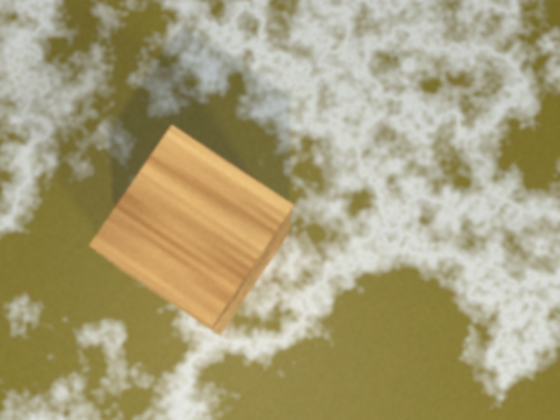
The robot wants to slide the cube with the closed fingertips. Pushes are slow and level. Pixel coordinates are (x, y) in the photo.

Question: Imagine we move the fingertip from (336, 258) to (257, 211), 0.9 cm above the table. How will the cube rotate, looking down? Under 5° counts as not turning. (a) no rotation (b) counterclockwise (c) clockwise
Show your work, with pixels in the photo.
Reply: In the photo, it goes mostly left.
The center of mass is at (198, 239). Projected to the push's height, it's at (201, 247).
The push's line passes above the center of mass.
Pushing left, above the center of mass, turns it counterclockwise.
Answer: b
